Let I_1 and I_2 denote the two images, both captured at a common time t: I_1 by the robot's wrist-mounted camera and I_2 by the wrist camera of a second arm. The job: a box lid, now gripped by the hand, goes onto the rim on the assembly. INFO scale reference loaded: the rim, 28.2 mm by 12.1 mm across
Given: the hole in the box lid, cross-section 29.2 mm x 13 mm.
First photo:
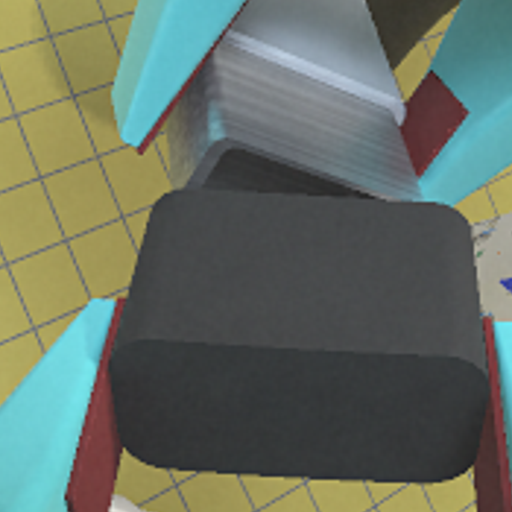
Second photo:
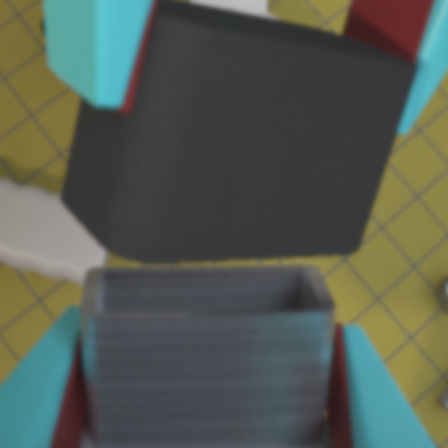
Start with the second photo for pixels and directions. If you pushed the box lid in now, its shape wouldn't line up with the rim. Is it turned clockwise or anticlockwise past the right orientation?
It's turned anticlockwise past it.
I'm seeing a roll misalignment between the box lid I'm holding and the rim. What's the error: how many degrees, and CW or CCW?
28.4° CCW
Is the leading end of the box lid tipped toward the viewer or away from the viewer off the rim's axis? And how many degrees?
Toward, 2.3°
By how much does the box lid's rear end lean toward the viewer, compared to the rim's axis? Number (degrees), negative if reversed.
-2.3
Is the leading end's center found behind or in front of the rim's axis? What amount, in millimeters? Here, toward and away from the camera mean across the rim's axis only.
0 mm
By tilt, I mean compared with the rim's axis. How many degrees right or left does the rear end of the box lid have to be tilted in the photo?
12.7° left.
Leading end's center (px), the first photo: (309, 260)
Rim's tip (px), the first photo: (304, 213)
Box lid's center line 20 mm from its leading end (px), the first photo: (298, 398)
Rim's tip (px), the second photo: (206, 289)
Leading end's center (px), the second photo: (216, 225)
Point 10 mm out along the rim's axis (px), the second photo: (207, 207)
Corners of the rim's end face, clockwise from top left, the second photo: (86, 266), (317, 263), (339, 311), (78, 317)
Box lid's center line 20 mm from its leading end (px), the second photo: (265, 49)
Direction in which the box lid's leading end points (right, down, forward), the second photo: [-0.28, 0.93, 0.26]
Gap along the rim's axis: 8 mm
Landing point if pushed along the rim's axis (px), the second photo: (215, 289)
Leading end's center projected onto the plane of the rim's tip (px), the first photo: (298, 210)
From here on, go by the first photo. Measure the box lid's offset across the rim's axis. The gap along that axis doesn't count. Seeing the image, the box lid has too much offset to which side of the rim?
The left
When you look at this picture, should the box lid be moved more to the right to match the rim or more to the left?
right
